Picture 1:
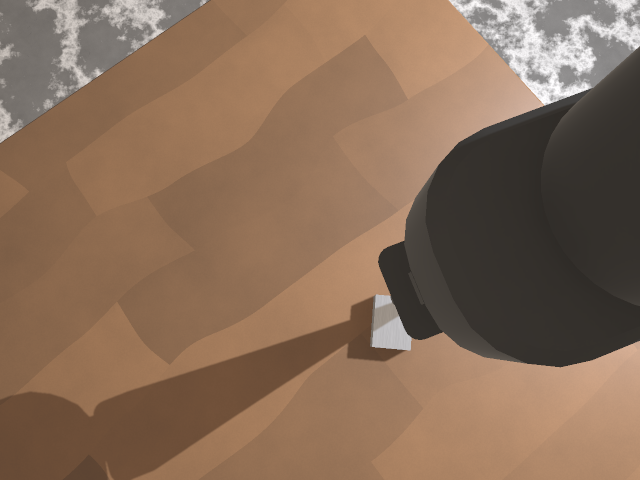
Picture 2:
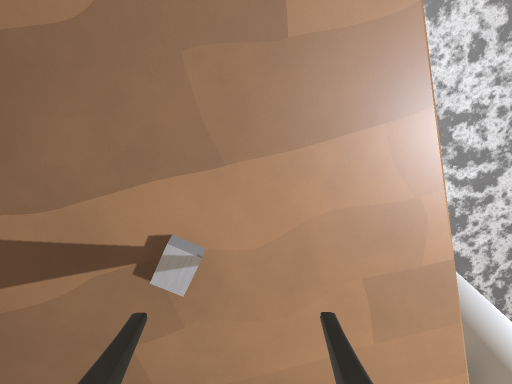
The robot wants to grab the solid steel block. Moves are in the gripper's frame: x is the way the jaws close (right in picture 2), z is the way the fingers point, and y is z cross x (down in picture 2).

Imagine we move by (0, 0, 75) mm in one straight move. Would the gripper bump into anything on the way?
Yes.

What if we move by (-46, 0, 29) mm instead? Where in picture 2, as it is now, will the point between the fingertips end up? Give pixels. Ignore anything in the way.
(147, 277)

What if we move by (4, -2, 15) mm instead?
(243, 290)

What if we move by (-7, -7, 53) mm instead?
(228, 242)
